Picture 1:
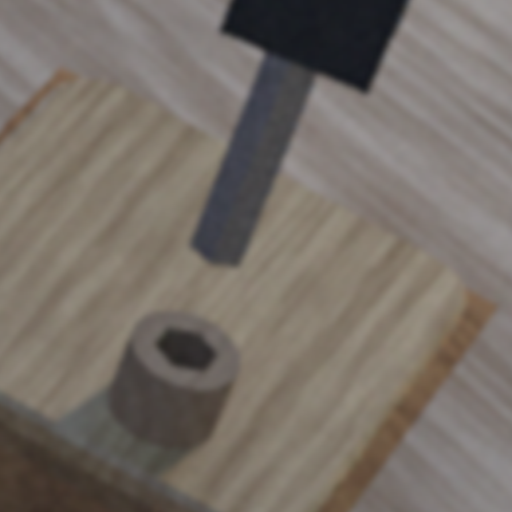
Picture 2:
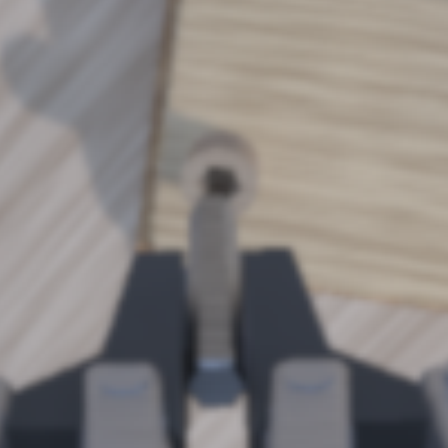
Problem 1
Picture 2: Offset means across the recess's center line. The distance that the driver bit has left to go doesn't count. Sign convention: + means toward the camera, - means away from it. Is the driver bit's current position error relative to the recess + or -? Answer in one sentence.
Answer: The error is +.

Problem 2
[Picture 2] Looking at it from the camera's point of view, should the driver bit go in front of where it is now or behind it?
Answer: behind

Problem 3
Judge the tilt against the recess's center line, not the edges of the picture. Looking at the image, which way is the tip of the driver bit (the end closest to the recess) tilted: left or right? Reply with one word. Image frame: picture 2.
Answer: left

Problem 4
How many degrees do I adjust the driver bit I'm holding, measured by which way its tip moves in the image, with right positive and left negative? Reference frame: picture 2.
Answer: 5°

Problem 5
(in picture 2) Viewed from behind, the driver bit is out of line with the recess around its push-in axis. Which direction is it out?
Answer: Counterclockwise

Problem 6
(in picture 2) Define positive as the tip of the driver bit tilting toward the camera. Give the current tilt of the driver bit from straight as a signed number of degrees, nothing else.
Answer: -2

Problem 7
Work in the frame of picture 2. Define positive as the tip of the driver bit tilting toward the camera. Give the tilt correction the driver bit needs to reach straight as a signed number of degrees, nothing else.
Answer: 2
